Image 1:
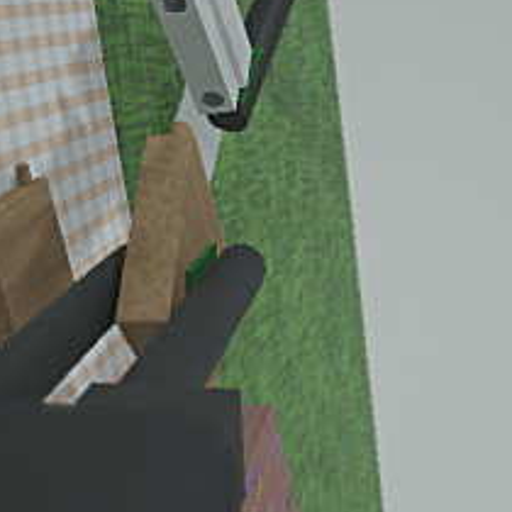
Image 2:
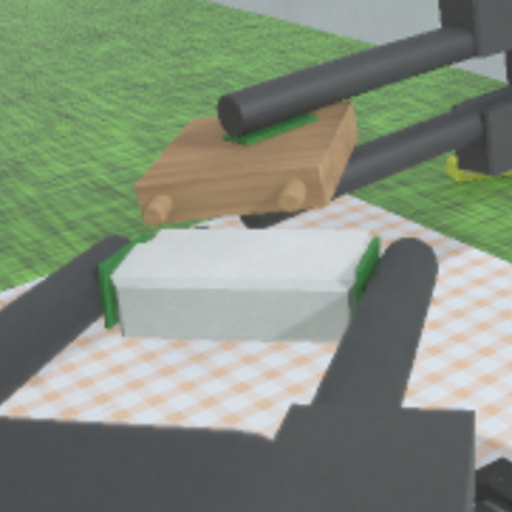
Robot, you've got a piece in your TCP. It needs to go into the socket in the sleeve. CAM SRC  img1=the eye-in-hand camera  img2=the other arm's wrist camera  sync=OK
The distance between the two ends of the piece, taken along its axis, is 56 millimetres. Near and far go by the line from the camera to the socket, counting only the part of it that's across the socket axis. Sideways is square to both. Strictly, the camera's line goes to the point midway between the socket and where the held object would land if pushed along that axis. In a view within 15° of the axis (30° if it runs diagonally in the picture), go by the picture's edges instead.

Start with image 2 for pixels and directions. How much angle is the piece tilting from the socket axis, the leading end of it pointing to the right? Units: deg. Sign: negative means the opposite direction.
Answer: +1.2
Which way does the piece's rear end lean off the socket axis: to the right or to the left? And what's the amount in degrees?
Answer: left, 1.2°
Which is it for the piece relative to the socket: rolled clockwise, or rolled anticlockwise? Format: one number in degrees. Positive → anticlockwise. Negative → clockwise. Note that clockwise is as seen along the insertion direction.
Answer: -6.1
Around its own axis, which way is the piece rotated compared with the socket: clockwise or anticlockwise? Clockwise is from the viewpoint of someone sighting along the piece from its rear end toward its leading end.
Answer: clockwise
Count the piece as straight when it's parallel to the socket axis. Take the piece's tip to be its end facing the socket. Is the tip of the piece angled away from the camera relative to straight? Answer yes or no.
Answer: yes
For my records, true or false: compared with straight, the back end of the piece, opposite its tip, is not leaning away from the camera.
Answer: True
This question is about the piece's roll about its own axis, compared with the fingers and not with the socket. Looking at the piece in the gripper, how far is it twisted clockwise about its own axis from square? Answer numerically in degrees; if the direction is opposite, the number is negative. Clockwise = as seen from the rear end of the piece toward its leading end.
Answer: 0.0
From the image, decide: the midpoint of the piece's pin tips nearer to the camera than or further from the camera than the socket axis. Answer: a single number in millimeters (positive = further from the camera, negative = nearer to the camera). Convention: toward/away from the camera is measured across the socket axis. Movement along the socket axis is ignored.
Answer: +10.8
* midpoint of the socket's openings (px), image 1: (194, 54)
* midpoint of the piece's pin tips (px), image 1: (194, 172)
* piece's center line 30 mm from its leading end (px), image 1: (181, 273)
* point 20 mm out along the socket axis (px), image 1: (181, 111)
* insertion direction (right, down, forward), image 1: [0.04, -0.90, 0.44]
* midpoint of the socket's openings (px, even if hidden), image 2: (264, 251)
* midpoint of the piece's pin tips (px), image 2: (219, 210)
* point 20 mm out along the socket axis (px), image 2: (285, 213)
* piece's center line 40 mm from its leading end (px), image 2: (260, 147)
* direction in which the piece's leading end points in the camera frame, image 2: [-0.05, 0.53, -0.85]
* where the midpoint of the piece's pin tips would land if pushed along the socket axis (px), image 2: (187, 256)
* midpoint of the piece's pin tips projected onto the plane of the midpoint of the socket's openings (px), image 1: (208, 100)
